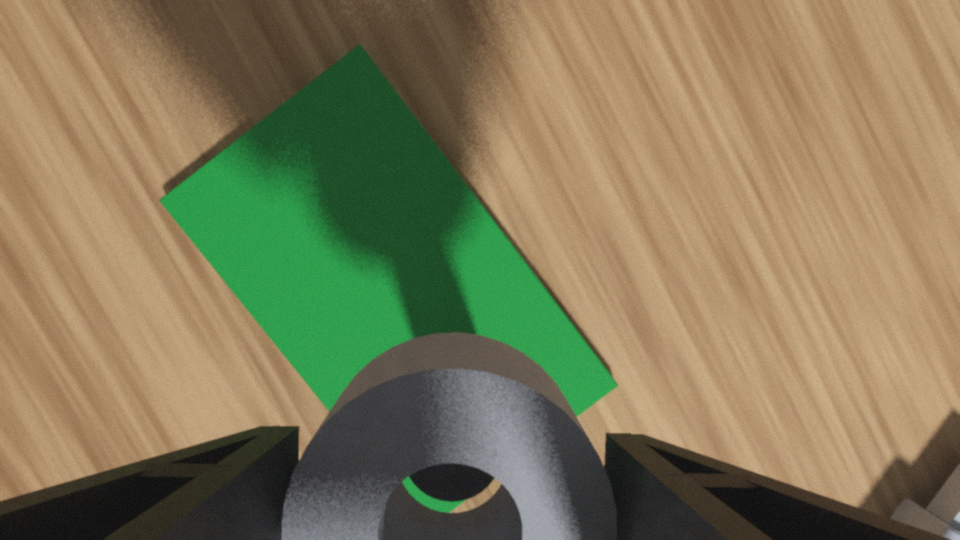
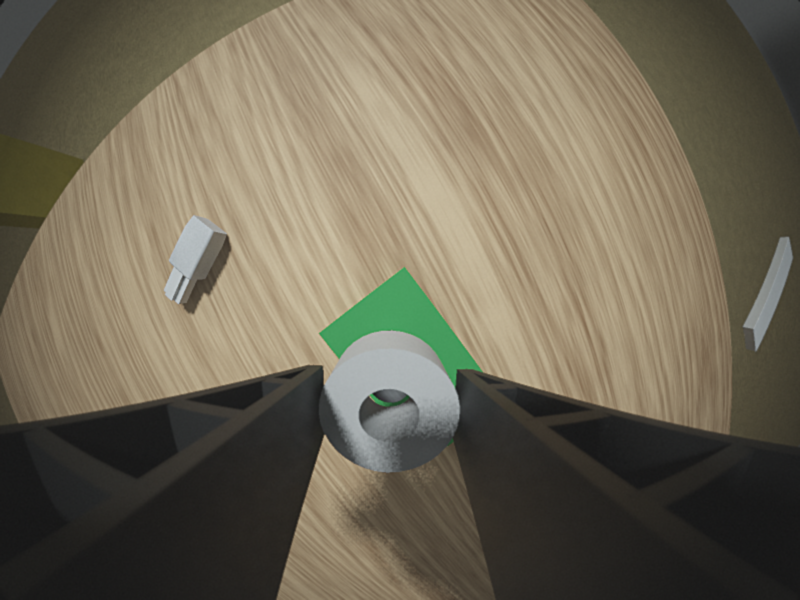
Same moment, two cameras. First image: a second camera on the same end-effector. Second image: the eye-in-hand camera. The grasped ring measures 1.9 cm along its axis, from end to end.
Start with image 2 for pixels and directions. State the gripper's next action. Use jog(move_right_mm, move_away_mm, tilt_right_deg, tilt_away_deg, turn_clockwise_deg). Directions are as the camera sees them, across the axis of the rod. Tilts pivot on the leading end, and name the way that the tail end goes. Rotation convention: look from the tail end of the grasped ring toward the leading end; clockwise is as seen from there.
jog(0.0, 0.1, 0, 0, 0)
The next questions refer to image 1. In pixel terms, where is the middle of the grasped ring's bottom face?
(452, 459)
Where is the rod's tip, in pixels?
(452, 454)
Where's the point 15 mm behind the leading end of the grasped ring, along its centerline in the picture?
(451, 515)
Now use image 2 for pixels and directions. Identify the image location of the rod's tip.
(389, 383)
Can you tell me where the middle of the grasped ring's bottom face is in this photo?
(389, 385)
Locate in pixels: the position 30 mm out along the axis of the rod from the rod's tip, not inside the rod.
(388, 441)
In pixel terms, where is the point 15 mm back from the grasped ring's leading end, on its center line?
(389, 409)
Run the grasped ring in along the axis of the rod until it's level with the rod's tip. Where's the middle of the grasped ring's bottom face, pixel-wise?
(389, 383)
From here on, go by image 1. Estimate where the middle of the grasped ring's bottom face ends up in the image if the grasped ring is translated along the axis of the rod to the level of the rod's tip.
(452, 454)
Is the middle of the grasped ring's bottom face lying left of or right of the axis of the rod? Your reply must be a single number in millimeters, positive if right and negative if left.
0.0
